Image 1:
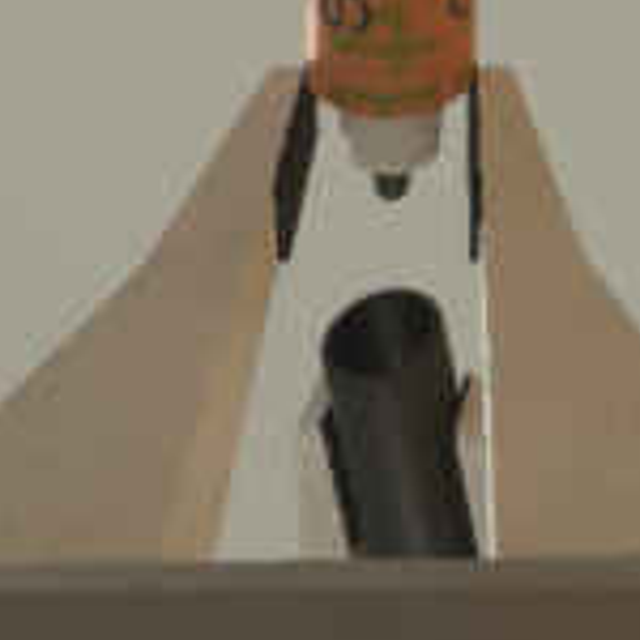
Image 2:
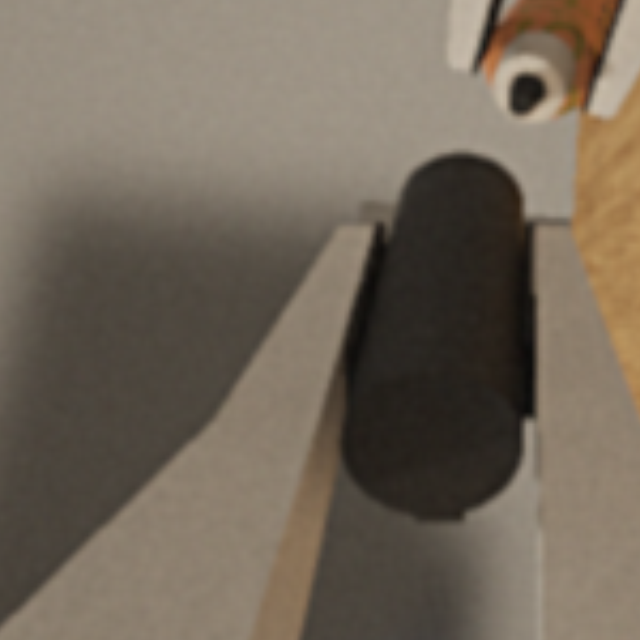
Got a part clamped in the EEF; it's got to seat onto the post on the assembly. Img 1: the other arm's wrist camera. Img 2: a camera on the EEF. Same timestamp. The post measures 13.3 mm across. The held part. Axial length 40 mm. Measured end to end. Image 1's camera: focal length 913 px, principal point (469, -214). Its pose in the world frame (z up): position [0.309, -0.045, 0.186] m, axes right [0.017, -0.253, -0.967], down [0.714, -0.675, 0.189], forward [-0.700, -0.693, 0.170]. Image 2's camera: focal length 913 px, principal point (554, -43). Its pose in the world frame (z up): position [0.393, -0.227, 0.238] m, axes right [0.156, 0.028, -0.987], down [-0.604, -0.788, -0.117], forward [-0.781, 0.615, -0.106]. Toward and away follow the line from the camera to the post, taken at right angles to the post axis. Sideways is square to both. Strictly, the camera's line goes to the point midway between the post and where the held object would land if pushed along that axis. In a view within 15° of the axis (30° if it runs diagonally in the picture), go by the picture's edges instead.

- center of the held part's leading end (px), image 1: (381, 333)
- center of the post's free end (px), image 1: (391, 190)
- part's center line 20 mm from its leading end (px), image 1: (409, 456)
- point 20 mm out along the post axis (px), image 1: (392, 324)
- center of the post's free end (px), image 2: (519, 106)
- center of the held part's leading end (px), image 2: (462, 207)
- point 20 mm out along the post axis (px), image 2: (490, 169)
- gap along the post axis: 25.0 mm
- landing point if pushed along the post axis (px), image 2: (503, 123)
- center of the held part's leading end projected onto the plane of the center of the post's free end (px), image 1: (380, 170)
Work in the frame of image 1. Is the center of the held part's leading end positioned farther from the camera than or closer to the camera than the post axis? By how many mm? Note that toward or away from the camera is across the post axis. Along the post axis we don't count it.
4.0 mm farther
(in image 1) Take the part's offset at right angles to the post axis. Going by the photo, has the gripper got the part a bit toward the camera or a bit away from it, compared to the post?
A bit away from the camera, 4.0 mm.
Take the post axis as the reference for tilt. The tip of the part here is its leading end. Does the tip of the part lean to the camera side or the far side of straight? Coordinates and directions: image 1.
It leans to the far side, by 3°.
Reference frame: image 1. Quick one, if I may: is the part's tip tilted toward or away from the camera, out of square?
Away
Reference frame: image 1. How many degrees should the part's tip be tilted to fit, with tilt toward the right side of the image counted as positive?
11°
